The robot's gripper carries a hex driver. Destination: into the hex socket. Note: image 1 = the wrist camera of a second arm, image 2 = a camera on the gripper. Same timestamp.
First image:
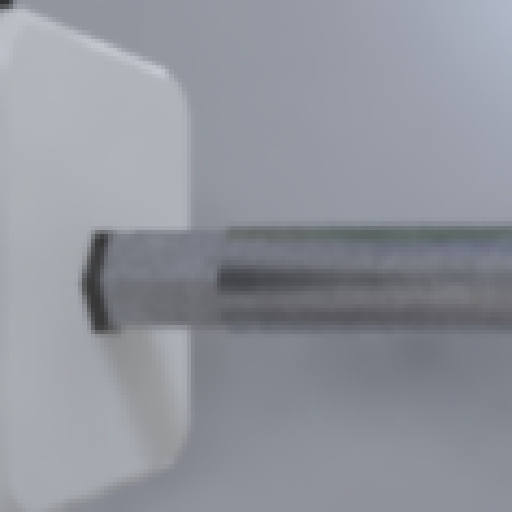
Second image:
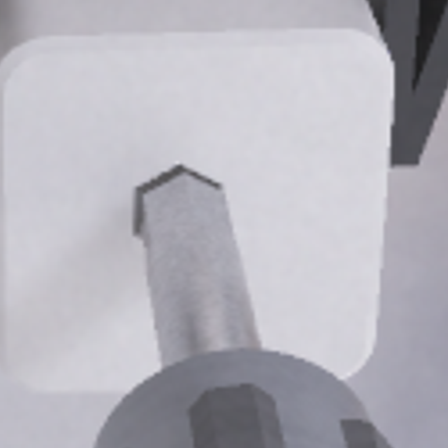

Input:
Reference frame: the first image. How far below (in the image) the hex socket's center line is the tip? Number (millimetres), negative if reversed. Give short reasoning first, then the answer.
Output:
Tip at (114, 279), hex socket at (107, 283)
Gap along the axis ≈ 0.7 mm
Pushed straight in, it lands at (105, 279)
Its miss has a component of 4.3 px up in the image
Scale that way ≈ 12.17 px/mm
Offset = 4.3 / 12.17 = 0.4 mm
So: -0.4
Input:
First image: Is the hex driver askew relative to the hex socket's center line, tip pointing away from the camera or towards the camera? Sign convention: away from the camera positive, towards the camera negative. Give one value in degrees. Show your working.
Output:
If it were straight, the hex driver would be seen about 67° from end-on
It's seen about 69° from end-on
Its back end leans 69 - 67 = 2° away from the camera, so its tip points towards the camera
So: -2
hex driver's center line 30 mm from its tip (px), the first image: (479, 279)
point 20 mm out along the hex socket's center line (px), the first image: (344, 283)
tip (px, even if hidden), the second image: (182, 211)
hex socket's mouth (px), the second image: (178, 210)
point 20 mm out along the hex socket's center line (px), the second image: (200, 312)
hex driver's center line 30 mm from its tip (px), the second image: (217, 383)
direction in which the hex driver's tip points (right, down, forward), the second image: [-0.02, -0.55, 0.83]
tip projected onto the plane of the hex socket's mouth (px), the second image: (181, 208)
